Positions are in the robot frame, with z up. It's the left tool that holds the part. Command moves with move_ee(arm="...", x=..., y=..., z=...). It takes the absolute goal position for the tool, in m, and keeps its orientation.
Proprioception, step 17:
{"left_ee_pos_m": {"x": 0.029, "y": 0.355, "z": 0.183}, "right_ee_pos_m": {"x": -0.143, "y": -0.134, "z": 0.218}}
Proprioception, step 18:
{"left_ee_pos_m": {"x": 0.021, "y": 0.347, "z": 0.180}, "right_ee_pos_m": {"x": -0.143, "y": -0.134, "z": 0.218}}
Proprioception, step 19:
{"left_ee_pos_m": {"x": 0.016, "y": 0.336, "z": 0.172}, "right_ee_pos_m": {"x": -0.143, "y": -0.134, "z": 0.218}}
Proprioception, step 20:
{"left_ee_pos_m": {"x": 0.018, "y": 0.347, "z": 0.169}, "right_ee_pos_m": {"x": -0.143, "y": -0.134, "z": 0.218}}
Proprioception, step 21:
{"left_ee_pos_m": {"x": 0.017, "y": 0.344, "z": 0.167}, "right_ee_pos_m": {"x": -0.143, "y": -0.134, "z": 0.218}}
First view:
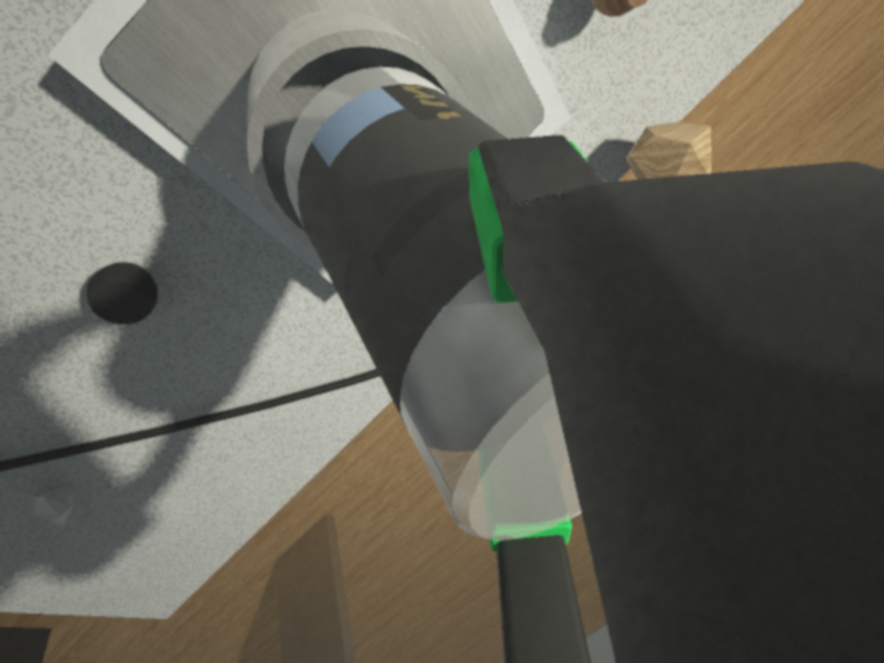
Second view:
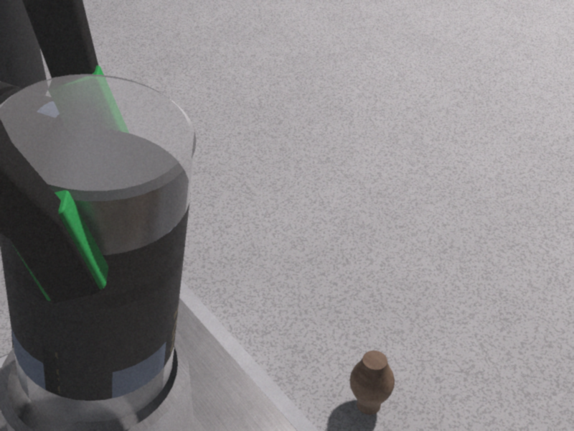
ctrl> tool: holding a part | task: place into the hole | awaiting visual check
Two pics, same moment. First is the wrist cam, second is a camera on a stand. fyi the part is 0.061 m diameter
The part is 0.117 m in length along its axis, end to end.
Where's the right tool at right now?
{"x": -0.143, "y": -0.134, "z": 0.218}
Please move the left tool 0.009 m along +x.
move_ee(arm="left", x=0.026, y=0.344, z=0.167)
